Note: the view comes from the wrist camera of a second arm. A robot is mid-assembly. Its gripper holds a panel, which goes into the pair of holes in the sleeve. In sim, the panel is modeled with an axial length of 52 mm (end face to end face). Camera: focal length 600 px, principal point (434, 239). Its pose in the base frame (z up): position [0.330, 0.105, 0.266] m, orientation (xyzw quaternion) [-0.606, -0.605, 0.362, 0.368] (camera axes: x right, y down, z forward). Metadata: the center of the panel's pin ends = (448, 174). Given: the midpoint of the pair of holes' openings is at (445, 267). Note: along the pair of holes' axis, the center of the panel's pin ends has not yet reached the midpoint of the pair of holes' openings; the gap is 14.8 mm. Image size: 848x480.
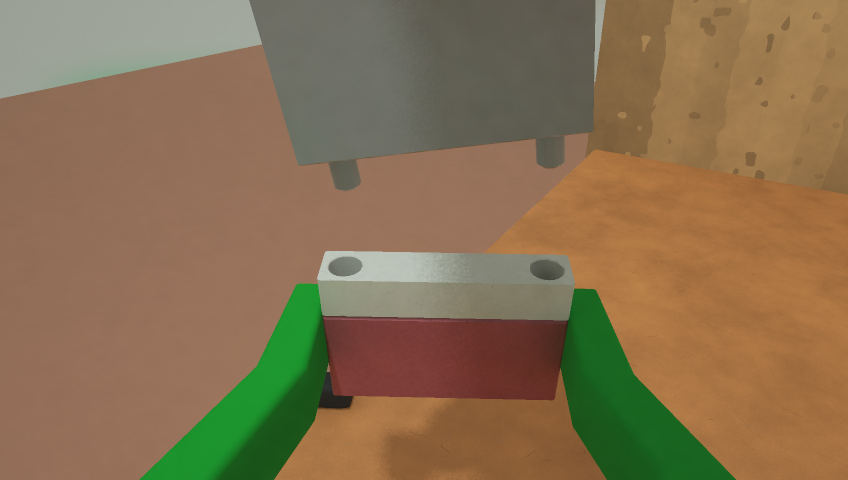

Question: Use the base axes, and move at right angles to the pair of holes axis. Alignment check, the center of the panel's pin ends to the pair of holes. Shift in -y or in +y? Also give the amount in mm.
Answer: 0 mm
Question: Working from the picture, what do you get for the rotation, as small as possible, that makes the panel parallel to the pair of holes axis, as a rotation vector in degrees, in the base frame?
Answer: [-8, 0, 1]
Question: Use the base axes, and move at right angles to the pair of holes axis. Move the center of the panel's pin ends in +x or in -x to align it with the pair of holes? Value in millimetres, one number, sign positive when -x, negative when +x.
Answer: -9
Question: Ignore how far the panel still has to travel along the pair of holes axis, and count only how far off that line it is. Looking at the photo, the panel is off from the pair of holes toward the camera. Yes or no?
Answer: No
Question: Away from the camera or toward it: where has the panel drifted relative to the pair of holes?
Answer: Away from it
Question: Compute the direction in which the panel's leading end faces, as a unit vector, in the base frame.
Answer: [-0.12, 0.14, -0.98]
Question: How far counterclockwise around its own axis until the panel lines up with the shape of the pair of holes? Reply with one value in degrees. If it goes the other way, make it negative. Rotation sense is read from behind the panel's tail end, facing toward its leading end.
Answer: -1
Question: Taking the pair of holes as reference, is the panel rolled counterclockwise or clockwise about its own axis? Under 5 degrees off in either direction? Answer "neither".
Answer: neither
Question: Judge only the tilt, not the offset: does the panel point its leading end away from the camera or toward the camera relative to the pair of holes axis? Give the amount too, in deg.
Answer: 0 degrees
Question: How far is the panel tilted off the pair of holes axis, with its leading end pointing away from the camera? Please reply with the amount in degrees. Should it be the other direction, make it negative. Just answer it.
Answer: 0
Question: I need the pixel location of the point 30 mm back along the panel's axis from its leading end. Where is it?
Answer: (424, 7)
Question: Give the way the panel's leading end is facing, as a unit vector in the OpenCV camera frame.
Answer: [0.13, 0.81, 0.57]
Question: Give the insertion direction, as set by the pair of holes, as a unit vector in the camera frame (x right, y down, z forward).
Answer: [0.00, 0.82, 0.57]
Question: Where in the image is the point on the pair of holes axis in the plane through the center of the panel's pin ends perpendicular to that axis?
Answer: (446, 199)
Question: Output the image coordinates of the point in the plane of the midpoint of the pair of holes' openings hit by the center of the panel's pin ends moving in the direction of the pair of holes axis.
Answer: (446, 240)
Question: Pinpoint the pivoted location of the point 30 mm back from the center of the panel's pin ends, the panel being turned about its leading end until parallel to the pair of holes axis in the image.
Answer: (451, 5)
